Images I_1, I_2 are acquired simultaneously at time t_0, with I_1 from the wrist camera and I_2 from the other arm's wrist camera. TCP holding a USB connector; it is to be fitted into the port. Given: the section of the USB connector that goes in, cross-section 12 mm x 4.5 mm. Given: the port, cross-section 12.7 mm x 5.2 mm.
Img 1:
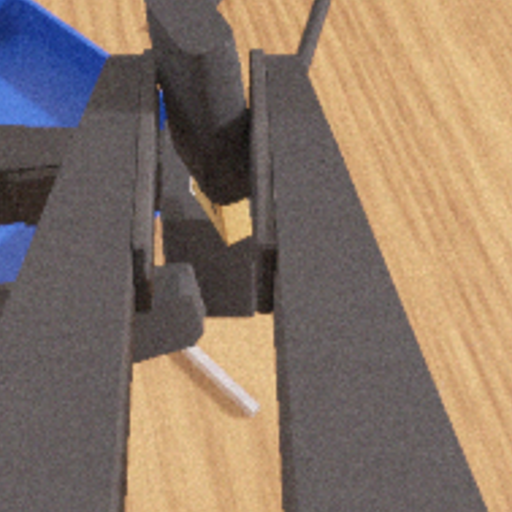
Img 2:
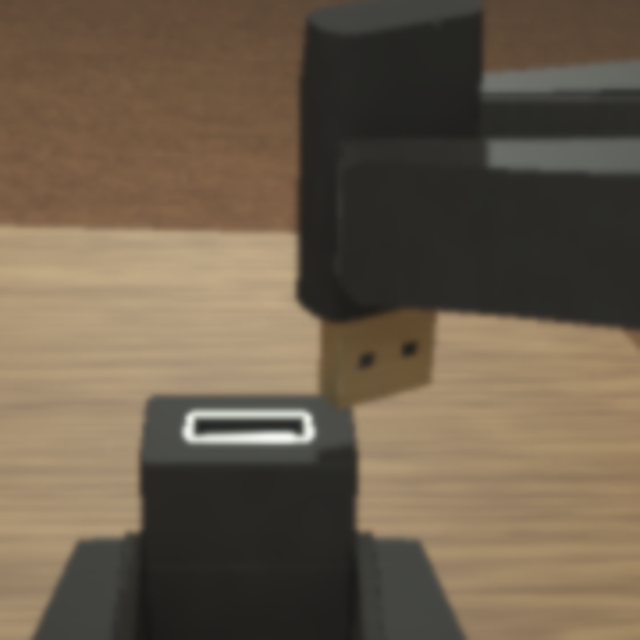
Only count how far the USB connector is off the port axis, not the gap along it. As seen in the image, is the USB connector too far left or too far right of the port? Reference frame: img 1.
Too far right
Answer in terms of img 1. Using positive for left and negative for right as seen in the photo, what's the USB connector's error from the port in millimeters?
-2 mm
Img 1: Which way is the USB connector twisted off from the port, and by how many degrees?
Counterclockwise, 25.6°
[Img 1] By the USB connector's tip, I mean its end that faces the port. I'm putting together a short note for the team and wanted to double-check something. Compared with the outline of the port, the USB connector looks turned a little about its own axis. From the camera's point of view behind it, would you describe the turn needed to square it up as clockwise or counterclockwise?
Clockwise
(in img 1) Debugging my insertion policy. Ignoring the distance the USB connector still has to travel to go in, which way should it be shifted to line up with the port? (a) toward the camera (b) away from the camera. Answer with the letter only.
b
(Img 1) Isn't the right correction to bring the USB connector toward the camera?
No
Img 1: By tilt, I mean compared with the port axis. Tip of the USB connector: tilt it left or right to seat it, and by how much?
Left by 5.8°
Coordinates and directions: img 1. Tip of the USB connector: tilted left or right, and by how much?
Right by 5.8°
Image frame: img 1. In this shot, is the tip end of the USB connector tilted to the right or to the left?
It's tilted to the right.
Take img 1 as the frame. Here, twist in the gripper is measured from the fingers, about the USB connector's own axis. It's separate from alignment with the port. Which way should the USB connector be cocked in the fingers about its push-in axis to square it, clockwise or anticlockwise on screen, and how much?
clockwise, 25.6°
